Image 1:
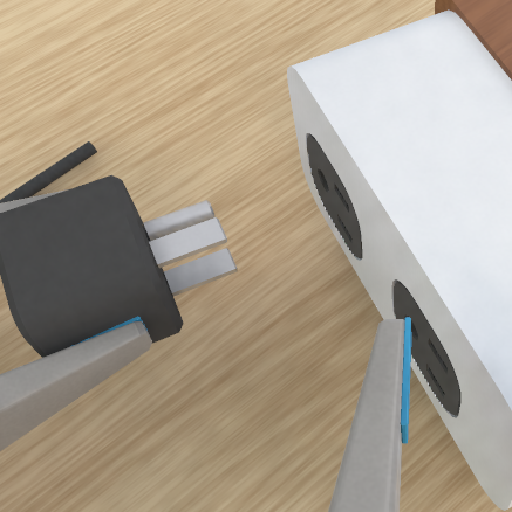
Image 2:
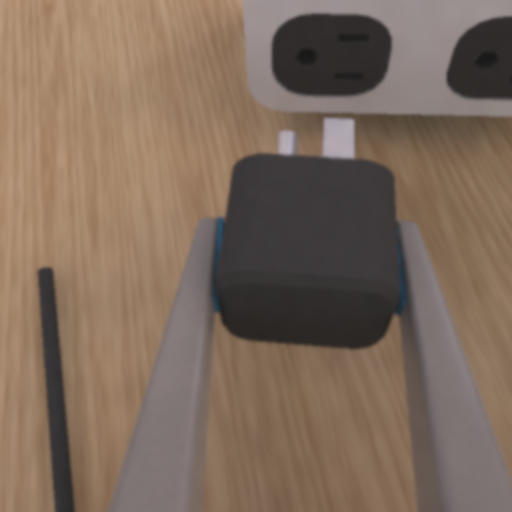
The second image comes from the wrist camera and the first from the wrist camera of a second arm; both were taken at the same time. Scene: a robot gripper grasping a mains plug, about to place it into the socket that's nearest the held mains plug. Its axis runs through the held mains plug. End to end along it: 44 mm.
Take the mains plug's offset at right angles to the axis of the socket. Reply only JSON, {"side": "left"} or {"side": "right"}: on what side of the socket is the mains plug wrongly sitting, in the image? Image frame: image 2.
{"side": "left"}
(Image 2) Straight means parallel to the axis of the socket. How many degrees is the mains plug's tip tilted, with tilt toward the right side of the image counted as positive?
2°
